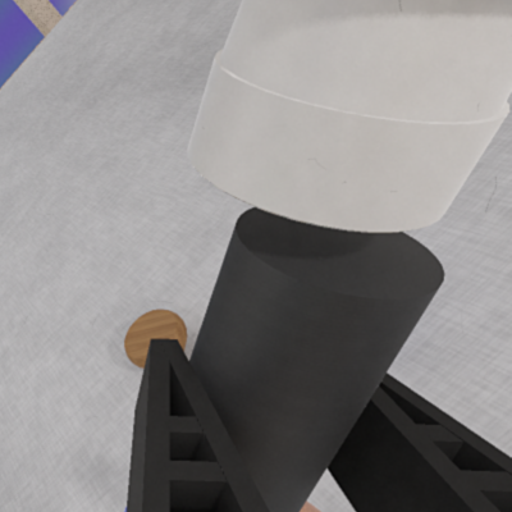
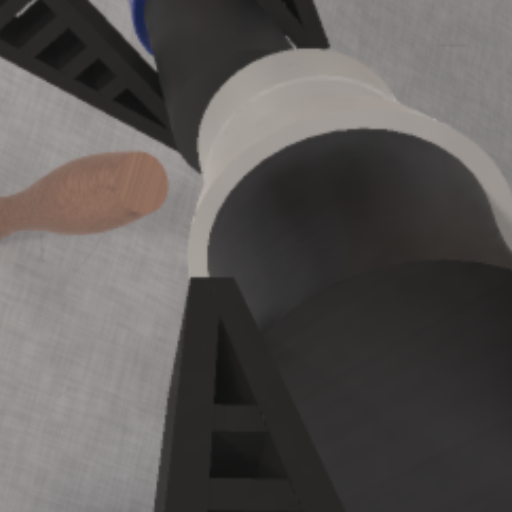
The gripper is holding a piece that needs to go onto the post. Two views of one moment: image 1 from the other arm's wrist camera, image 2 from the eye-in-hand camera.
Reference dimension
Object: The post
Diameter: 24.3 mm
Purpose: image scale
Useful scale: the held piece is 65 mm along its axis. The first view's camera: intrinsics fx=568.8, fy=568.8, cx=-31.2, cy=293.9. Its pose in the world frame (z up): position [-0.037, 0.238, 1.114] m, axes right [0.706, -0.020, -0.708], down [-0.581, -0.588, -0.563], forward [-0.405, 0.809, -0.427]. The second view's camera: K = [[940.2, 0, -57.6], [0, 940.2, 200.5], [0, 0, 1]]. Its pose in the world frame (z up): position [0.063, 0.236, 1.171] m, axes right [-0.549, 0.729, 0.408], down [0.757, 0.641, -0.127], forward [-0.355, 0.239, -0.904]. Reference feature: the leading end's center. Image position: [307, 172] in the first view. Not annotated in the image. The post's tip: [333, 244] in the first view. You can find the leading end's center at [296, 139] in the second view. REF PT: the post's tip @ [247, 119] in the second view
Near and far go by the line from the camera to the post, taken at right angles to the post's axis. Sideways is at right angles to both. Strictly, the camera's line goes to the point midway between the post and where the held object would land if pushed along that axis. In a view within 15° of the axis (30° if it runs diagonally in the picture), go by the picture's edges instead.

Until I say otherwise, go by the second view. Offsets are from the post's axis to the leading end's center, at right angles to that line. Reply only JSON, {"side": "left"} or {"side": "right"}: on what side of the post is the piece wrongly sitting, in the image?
{"side": "right"}
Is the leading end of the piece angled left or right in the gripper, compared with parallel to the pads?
right
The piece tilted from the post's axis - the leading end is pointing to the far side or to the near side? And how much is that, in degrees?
far side, 1°
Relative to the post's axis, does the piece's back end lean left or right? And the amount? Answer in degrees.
left, 2°
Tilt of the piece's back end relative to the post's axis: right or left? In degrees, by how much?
left, 2°
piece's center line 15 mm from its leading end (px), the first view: [361, 50]
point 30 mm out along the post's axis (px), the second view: [283, 203]
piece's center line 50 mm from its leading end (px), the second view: [376, 320]
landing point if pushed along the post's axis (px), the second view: [285, 120]
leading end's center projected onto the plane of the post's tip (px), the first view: [285, 227]
